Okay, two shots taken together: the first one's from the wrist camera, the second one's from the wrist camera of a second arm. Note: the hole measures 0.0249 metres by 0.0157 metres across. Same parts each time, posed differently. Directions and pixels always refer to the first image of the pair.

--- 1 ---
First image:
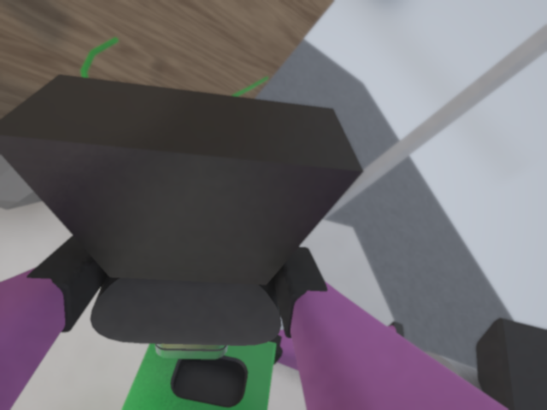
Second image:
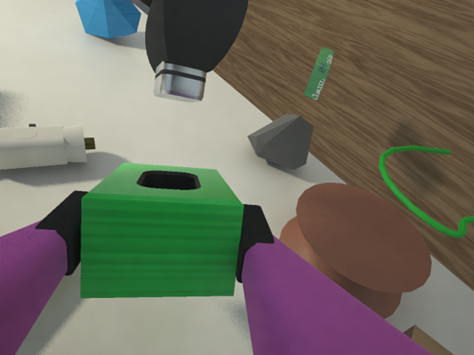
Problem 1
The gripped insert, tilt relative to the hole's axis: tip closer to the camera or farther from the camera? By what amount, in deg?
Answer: closer, 3°
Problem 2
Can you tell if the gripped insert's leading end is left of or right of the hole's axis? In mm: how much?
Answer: left, 6 mm
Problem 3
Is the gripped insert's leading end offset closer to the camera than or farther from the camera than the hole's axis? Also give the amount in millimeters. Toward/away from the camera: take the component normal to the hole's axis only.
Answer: farther, 2 mm
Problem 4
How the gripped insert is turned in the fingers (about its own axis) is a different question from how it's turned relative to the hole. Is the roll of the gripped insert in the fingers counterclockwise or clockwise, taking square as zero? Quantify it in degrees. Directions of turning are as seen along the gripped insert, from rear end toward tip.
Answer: 0°
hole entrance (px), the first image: (210, 377)
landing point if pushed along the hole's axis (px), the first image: (193, 372)
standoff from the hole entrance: 24 mm

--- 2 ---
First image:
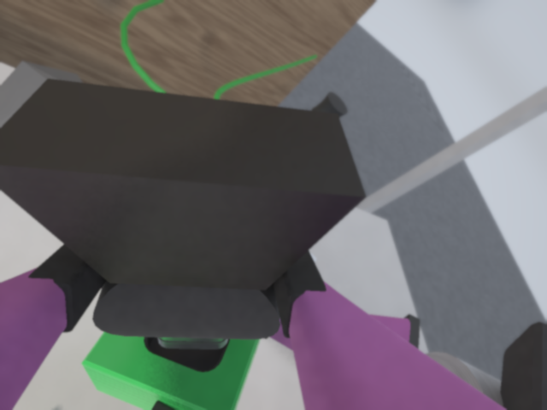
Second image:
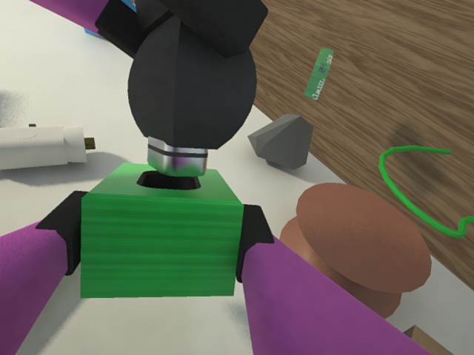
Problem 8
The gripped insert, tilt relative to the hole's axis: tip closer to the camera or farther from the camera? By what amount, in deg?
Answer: 0°
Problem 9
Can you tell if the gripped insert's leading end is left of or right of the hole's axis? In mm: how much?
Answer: right, 2 mm
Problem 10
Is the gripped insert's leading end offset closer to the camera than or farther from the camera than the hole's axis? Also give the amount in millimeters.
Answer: 0 mm
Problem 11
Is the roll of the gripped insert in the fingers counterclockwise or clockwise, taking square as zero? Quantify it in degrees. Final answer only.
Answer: 0°
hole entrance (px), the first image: (187, 336)
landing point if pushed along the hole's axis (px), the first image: (194, 335)
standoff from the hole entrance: 3 mm

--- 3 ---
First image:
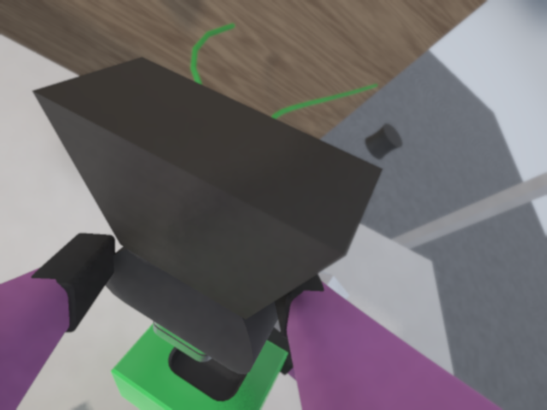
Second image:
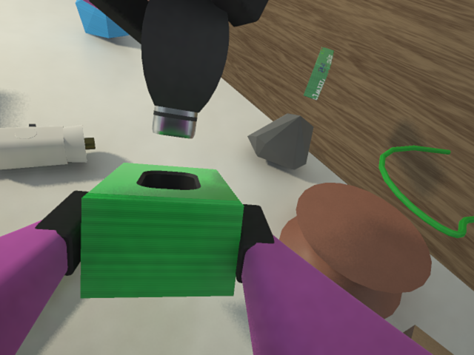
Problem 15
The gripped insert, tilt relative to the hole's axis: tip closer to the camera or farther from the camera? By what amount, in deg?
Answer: 0°
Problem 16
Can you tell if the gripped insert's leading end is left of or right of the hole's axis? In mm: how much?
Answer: left, 7 mm
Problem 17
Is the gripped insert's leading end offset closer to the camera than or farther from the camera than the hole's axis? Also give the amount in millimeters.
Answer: farther, 5 mm
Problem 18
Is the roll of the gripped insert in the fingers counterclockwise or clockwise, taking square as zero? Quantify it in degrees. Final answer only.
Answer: clockwise, 29°
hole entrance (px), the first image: (208, 362)
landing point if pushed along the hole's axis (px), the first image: (189, 350)
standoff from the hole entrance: 14 mm
